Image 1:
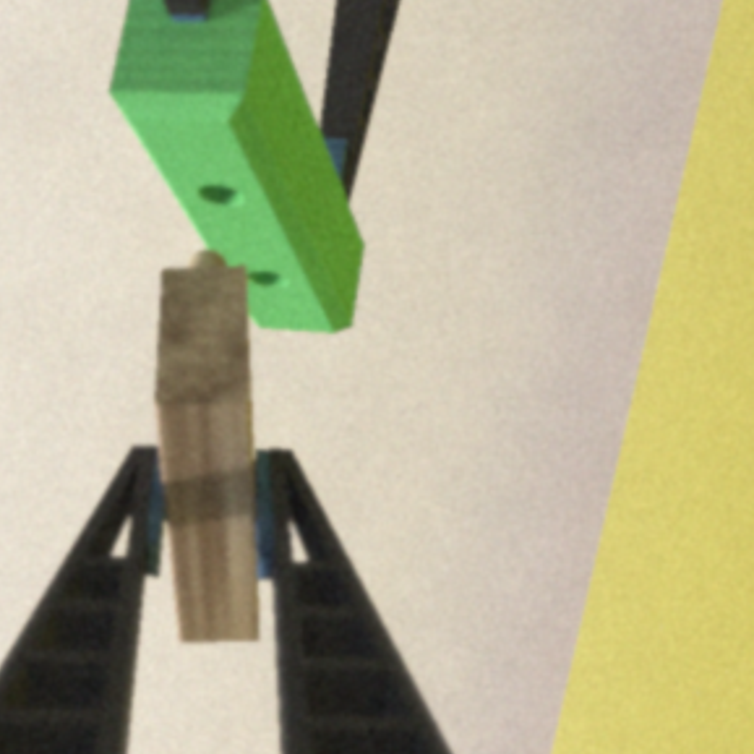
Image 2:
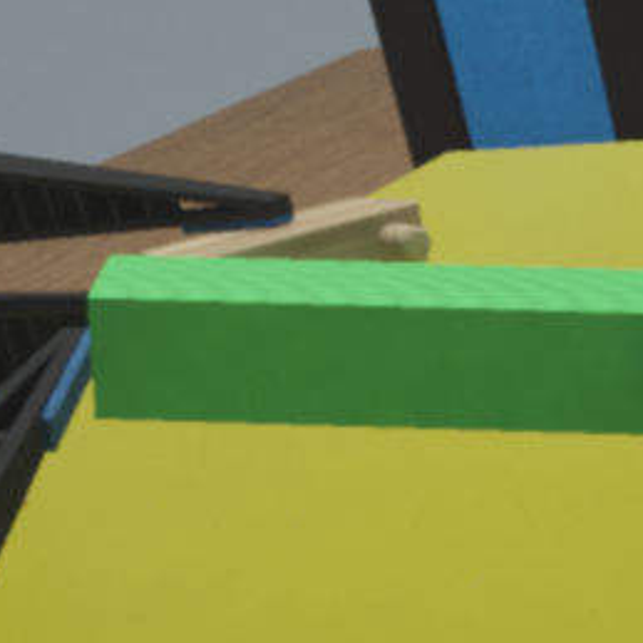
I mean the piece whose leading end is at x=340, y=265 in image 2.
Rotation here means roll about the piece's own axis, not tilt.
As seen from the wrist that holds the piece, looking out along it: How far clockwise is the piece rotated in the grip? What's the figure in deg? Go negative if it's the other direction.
-4
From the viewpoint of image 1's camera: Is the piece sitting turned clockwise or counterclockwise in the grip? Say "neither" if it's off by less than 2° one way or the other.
counterclockwise
